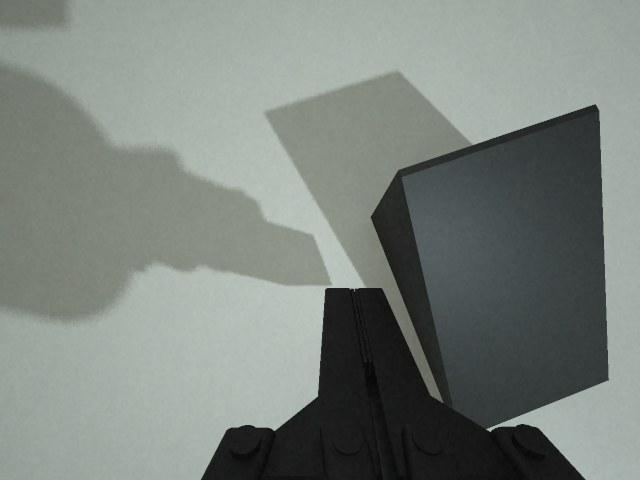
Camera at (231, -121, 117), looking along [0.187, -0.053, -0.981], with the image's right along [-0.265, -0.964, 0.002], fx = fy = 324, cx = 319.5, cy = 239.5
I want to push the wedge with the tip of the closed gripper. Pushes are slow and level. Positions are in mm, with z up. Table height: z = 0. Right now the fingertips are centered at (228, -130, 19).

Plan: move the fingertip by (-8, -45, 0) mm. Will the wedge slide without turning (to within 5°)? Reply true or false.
false

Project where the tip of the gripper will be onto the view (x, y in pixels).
(505, 295)

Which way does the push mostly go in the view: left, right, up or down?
right

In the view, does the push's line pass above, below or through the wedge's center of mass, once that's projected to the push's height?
Below it
